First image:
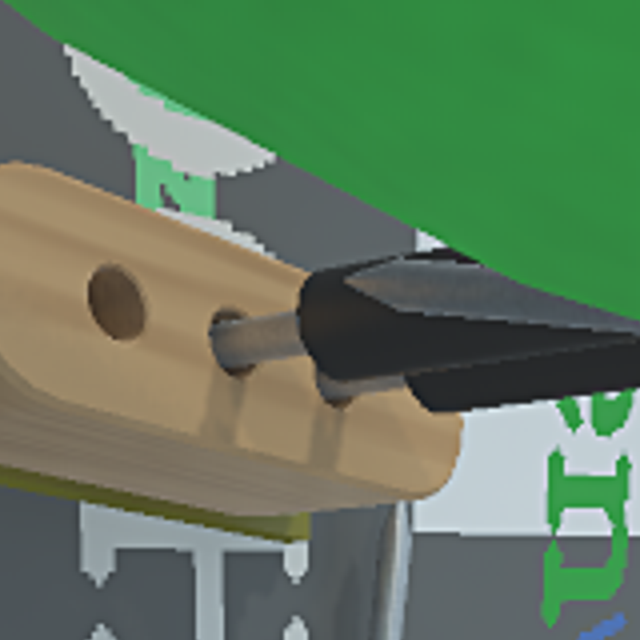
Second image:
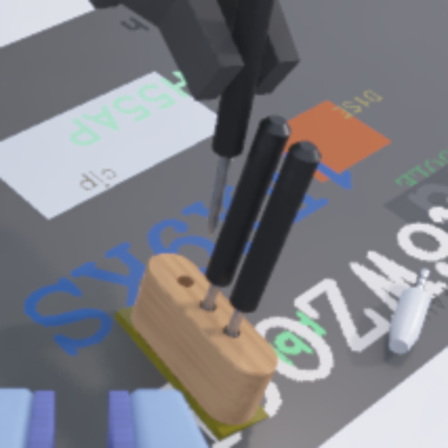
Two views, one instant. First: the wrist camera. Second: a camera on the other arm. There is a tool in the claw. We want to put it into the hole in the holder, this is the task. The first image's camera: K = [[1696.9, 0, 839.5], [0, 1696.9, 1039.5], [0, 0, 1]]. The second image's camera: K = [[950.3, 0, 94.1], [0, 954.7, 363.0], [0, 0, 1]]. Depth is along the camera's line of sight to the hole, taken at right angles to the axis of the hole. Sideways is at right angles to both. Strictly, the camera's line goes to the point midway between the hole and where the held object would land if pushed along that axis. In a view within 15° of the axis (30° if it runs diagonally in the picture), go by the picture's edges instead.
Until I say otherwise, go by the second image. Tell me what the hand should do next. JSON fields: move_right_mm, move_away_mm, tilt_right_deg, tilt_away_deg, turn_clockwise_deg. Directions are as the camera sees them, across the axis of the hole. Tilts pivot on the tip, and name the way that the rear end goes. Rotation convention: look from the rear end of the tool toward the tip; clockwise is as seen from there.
{"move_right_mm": -2.7, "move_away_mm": 2.2, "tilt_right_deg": 7, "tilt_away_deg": 9, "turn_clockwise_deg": 0}
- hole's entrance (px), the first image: (119, 304)
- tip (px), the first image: (347, 280)
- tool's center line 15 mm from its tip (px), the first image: (508, 294)
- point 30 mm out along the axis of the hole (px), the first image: (418, 248)
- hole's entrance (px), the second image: (185, 280)
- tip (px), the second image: (210, 235)
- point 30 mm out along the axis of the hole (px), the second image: (212, 201)
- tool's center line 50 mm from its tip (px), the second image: (238, 90)
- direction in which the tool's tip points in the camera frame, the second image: [-0.05, 0.62, 0.78]
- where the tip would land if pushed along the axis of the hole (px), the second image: (191, 287)
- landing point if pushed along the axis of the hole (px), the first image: (155, 315)
